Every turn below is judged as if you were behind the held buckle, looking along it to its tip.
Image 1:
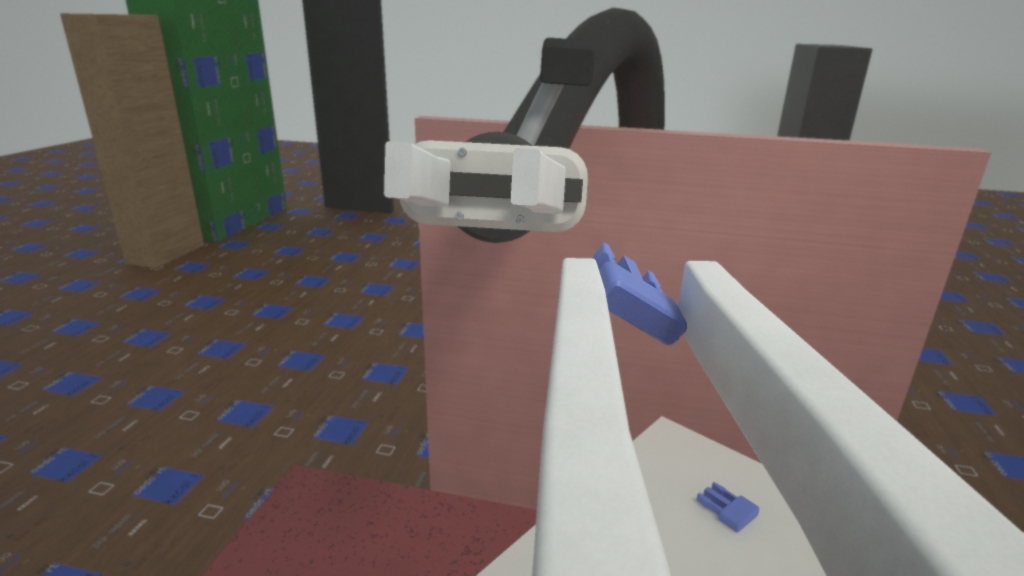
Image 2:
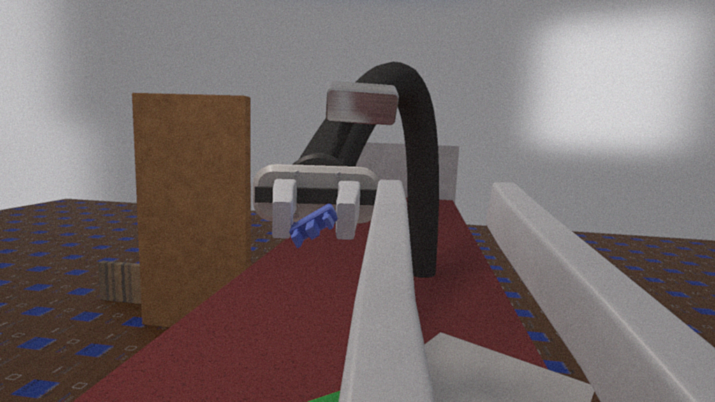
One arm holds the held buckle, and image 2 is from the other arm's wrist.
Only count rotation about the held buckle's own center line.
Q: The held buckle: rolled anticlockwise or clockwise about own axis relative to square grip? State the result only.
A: Clockwise
